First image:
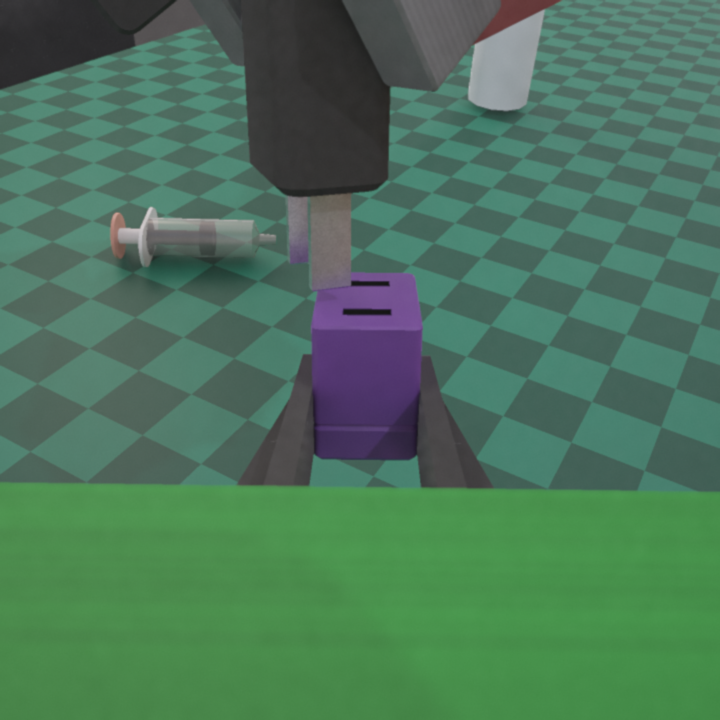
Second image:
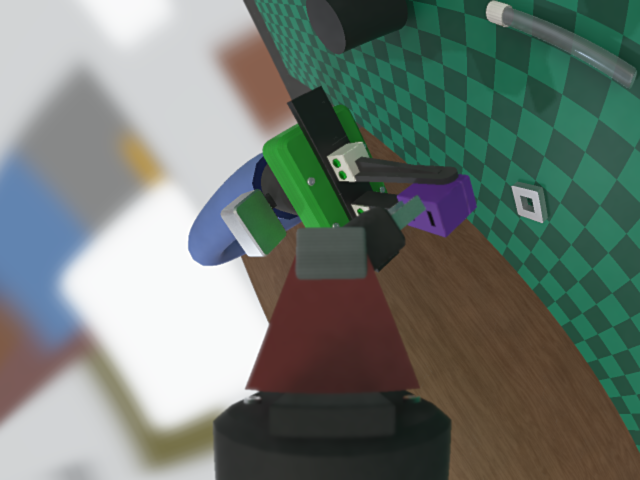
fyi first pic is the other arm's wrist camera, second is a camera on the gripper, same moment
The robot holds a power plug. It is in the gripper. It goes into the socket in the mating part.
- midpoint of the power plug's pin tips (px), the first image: (318, 274)
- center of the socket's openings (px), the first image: (367, 297)
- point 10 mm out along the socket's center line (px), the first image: (367, 237)
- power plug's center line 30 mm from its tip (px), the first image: (314, 79)
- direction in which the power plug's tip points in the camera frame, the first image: [-0.01, 0.89, 0.45]
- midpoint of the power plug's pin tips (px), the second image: (413, 204)
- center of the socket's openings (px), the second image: (420, 215)
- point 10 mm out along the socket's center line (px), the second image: (404, 229)
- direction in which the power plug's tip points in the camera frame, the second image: [0.80, -0.57, 0.19]
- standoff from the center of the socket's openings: 3.0 mm
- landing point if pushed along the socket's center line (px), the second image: (418, 200)
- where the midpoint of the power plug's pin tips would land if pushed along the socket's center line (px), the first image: (318, 292)

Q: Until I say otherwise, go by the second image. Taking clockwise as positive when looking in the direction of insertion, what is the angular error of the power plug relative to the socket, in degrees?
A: -21°

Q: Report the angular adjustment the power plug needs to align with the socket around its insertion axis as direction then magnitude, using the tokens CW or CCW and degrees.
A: CW 21

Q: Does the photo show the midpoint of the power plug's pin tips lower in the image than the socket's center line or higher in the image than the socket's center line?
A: higher

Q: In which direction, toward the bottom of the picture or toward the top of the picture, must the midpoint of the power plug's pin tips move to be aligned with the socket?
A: down

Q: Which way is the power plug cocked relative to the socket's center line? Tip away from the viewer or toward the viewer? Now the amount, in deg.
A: toward, 1°

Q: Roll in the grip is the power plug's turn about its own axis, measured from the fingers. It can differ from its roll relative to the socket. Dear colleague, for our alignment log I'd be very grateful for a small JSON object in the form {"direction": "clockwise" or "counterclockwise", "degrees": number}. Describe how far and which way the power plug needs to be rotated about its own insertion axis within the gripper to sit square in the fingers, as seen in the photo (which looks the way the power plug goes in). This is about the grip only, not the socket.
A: {"direction": "counterclockwise", "degrees": 24}

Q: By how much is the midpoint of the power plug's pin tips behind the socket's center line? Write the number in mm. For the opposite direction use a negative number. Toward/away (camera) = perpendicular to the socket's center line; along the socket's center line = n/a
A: -6.2

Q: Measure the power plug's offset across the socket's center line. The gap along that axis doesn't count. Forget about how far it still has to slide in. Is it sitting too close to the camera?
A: Yes
